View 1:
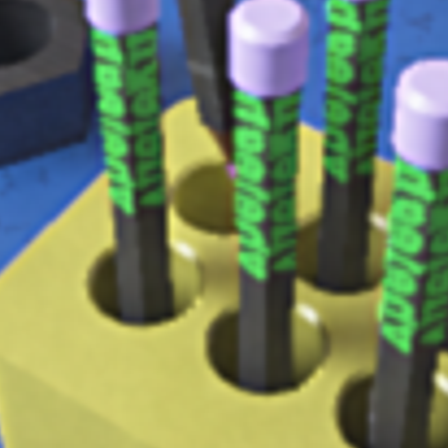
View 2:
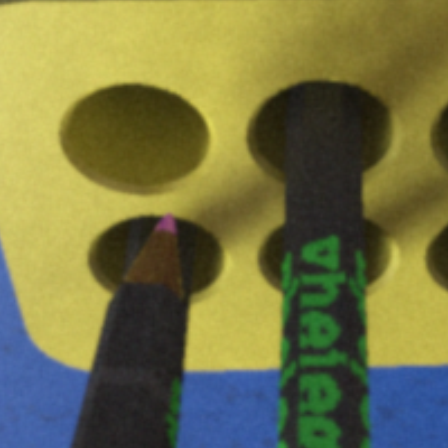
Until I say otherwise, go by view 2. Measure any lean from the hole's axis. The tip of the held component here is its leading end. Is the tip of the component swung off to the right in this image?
Yes.
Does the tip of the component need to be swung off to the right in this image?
No.
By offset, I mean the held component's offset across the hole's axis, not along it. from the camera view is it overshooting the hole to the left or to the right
to the right
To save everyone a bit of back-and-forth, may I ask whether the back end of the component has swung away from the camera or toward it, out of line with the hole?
Away
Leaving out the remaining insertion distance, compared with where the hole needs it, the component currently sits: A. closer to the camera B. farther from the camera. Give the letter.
B
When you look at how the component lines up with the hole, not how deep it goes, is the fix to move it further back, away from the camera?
No
